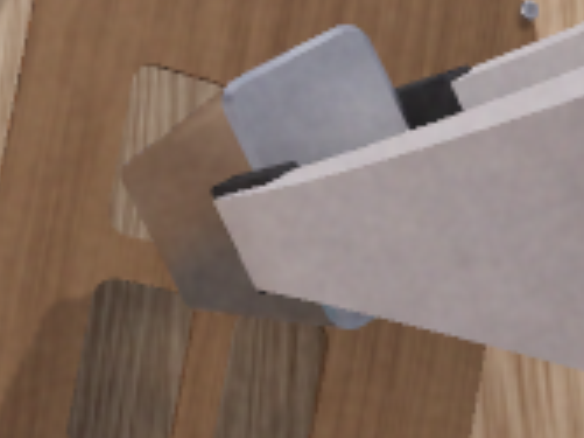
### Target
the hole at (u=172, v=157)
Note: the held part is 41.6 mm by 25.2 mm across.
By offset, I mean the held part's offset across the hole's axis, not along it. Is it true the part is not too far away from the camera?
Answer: Yes
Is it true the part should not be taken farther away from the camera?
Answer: No
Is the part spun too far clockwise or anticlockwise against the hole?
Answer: anticlockwise
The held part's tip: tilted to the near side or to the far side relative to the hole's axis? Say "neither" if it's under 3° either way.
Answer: far side
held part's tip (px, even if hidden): (196, 219)
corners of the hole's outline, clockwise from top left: (136, 58), (237, 87), (207, 253), (104, 230)
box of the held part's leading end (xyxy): [120, 128, 270, 309]
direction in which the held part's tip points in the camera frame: [-0.13, -0.01, 0.99]
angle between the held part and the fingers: 11°
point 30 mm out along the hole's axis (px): (218, 143)
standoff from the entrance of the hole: 19.5 mm
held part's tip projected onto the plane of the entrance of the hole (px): (167, 223)
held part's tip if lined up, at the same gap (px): (200, 148)
